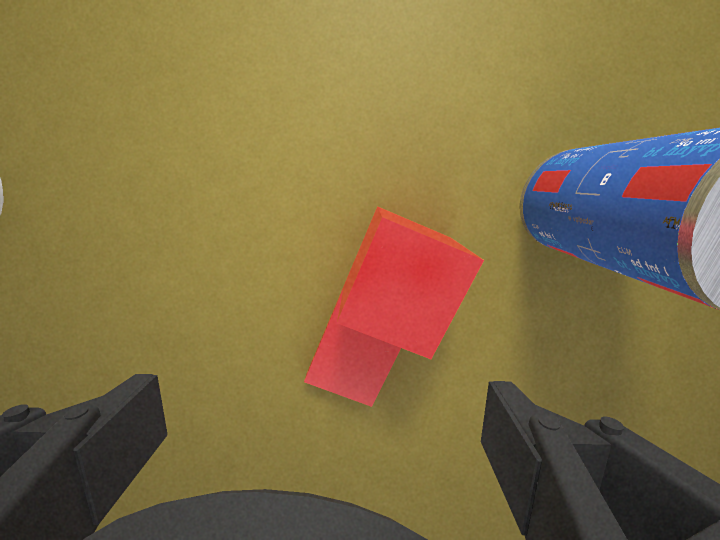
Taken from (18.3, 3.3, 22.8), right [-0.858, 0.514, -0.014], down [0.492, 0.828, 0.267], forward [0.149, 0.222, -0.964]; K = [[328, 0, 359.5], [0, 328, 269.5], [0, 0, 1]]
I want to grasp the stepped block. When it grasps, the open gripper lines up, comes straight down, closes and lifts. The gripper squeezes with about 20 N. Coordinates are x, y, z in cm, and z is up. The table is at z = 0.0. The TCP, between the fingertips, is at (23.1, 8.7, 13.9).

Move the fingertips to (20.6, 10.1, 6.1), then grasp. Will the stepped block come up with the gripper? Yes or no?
Yes

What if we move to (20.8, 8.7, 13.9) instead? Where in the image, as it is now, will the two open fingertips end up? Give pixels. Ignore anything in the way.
(219, 374) and (551, 380)

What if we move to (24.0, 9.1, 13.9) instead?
(150, 427) and (464, 434)

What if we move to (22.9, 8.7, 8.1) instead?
(236, 324) and (445, 328)

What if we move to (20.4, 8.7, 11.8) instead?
(251, 337) and (529, 342)

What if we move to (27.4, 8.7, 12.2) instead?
(103, 423) and (365, 429)

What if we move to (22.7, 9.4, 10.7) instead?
(228, 363) and (473, 368)
